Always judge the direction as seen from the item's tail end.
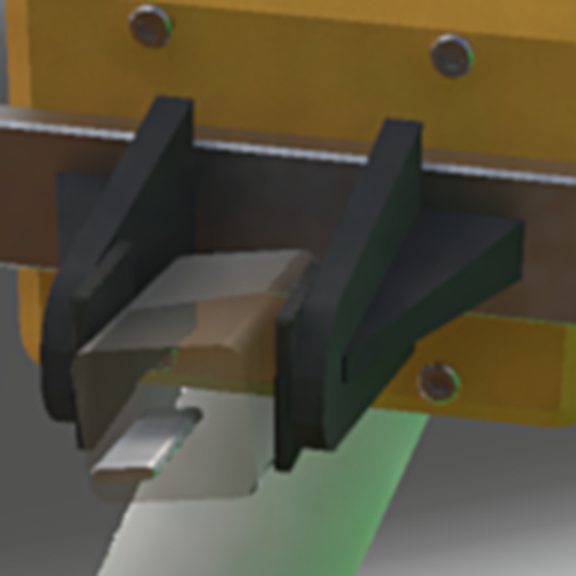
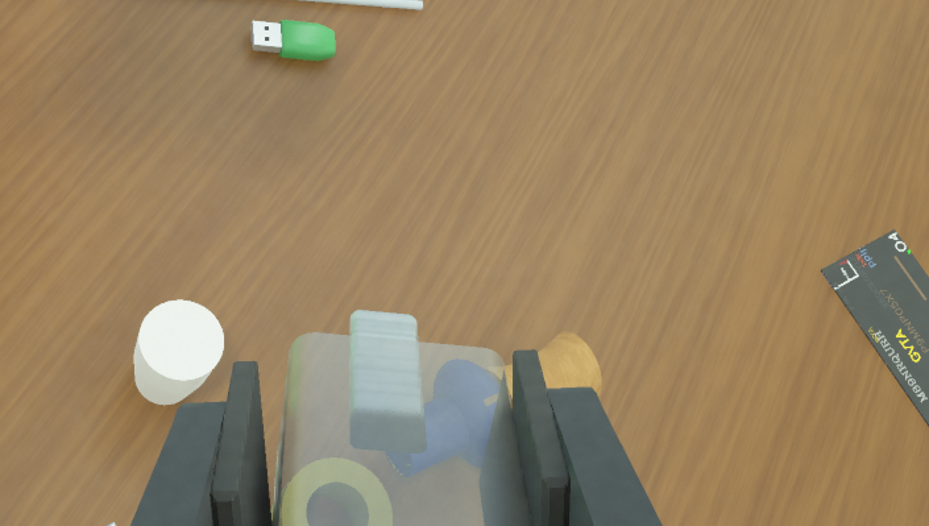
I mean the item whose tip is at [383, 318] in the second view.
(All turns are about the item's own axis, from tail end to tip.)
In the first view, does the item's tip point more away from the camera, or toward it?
Toward
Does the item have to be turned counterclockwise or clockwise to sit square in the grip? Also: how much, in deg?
9 degrees counterclockwise
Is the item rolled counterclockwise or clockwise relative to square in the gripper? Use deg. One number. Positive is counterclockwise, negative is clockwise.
-9
